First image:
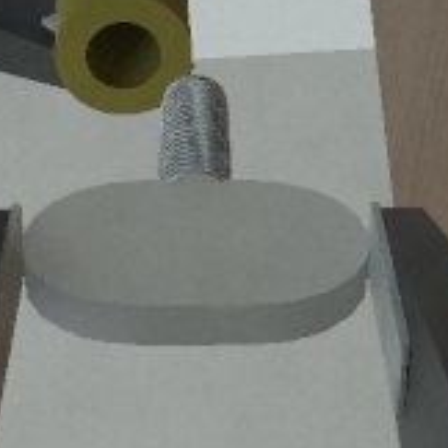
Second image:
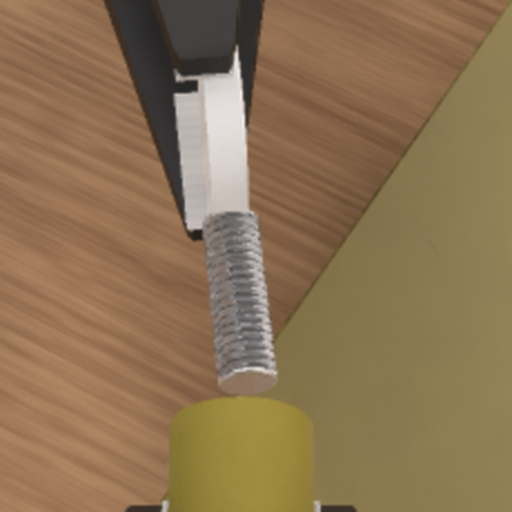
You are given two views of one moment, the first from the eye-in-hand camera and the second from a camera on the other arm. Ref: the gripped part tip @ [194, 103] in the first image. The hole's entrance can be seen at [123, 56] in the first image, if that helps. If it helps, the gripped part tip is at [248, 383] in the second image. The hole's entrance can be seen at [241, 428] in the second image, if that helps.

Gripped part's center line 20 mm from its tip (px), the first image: [195, 215]
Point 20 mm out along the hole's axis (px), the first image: [126, 176]

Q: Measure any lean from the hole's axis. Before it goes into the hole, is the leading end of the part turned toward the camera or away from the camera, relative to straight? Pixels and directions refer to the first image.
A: away
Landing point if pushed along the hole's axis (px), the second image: [248, 455]

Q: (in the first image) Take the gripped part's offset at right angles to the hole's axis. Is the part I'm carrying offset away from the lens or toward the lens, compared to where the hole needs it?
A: It's offset away from the lens.

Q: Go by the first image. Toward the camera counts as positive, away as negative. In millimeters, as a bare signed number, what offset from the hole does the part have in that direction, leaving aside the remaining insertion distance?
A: -0.9

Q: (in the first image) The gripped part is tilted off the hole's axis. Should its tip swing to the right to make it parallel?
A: No

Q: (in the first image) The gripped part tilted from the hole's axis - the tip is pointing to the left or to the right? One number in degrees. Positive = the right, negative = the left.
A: 3
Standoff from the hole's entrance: 7.6 mm
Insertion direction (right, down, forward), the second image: [0.00, 0.93, -0.35]
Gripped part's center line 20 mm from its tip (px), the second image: [228, 205]
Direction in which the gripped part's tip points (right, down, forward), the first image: [0.01, -0.52, 0.85]
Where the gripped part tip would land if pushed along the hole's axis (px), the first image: [190, 60]
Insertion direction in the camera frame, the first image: [-0.04, -0.60, 0.80]
